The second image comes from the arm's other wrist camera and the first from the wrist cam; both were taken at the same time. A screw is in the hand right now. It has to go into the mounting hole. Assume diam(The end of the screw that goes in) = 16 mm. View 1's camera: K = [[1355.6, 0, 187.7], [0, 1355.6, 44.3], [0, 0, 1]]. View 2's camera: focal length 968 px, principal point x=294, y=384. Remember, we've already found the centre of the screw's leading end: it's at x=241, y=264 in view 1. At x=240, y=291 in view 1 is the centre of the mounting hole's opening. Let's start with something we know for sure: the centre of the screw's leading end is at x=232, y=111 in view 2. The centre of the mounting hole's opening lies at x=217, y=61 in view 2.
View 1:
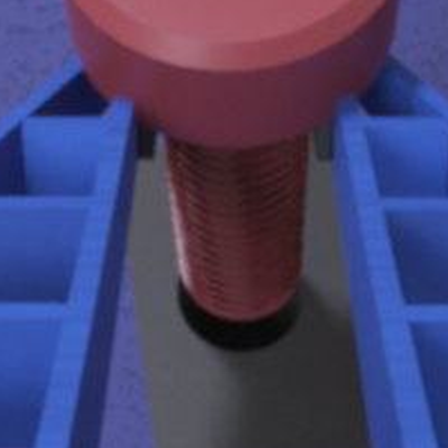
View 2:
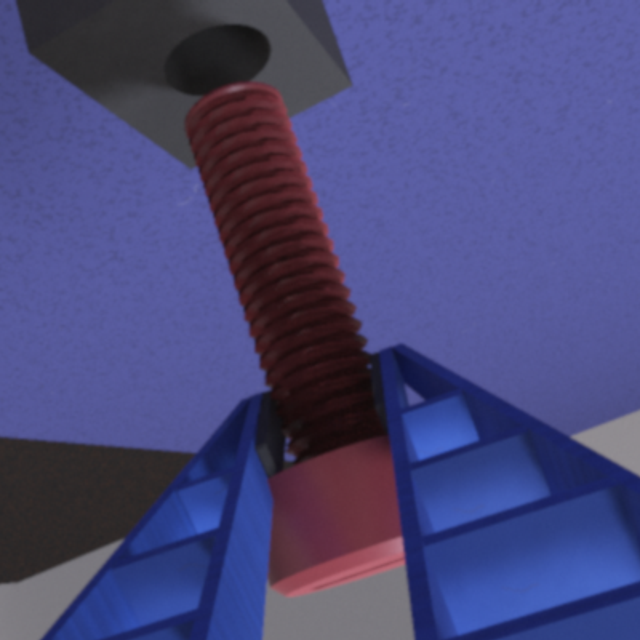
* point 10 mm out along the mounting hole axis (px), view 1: x=240, y=260
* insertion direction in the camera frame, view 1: [0.03, 0.54, 0.84]
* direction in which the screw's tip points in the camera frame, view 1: [0.05, 0.56, 0.83]
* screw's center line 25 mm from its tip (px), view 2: x=281, y=257
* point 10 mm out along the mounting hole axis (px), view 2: x=234, y=116
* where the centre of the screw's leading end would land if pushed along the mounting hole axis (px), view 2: x=217, y=61
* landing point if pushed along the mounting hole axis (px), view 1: x=241, y=291

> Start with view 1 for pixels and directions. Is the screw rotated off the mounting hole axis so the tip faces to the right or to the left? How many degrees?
right, 1°

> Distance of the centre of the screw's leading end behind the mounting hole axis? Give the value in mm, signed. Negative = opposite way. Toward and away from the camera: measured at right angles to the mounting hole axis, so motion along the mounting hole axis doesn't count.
-0.1

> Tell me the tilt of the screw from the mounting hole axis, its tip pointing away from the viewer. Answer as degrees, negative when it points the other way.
-1
